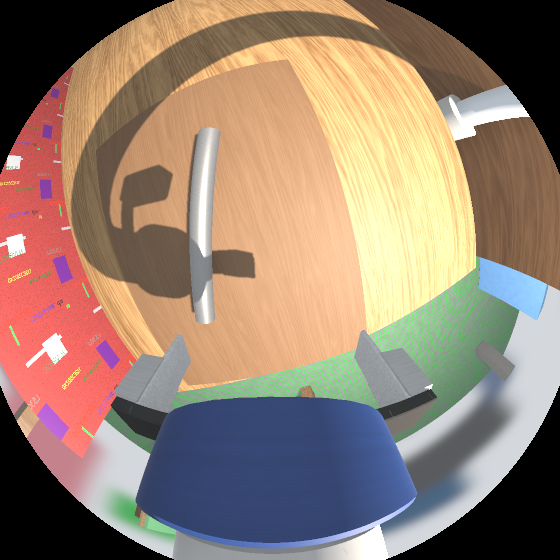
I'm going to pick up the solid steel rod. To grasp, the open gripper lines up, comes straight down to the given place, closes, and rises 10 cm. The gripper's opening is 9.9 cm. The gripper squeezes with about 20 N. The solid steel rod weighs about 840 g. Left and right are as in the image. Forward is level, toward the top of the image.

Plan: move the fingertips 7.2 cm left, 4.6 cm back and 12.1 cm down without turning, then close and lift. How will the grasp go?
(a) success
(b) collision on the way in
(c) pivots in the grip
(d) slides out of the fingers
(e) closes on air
c

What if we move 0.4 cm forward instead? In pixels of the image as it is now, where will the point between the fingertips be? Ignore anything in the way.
(271, 345)

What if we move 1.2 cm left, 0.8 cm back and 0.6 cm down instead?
(251, 356)

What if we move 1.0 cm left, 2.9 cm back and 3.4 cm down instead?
(260, 351)

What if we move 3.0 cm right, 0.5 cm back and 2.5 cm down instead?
(315, 331)

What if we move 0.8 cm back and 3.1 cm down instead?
(271, 331)

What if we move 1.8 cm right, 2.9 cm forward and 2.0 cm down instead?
(302, 287)

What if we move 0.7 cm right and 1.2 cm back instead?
(283, 367)

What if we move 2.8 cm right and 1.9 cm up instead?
(331, 372)
